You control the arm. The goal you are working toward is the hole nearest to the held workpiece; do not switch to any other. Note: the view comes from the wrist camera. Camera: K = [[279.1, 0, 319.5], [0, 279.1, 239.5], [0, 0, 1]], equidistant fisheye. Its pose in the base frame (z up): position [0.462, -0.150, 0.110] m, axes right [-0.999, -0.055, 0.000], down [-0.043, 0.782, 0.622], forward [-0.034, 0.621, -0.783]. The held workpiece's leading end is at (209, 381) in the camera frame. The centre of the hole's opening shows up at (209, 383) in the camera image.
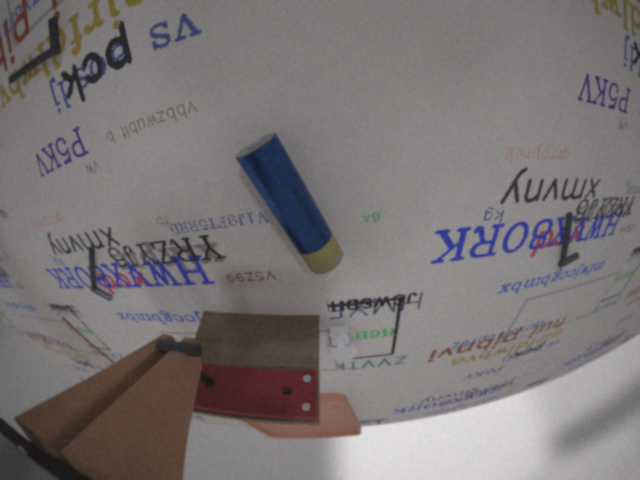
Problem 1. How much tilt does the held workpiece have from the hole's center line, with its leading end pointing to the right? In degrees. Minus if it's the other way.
+4
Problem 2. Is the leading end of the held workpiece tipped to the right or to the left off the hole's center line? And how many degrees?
Right, 4 degrees
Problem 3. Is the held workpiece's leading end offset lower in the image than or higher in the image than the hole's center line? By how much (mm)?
0 mm
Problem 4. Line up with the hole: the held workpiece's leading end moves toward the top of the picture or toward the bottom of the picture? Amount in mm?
0 mm
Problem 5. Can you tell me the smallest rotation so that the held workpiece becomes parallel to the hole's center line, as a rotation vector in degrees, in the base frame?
[8, 0, -4]
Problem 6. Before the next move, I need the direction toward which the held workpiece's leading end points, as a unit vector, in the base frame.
[-0.12, 0.98, -0.13]
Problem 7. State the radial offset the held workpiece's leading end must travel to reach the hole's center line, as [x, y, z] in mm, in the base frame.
[0.7, 0.0, 0.2]
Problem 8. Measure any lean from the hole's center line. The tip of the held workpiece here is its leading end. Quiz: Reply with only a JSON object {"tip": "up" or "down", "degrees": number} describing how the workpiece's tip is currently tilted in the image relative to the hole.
{"tip": "up", "degrees": 8}
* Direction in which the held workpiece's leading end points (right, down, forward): [0.07, 0.69, 0.72]
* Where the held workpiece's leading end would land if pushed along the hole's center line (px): (211, 383)
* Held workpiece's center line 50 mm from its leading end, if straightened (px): (173, 332)
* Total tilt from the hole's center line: 8 degrees
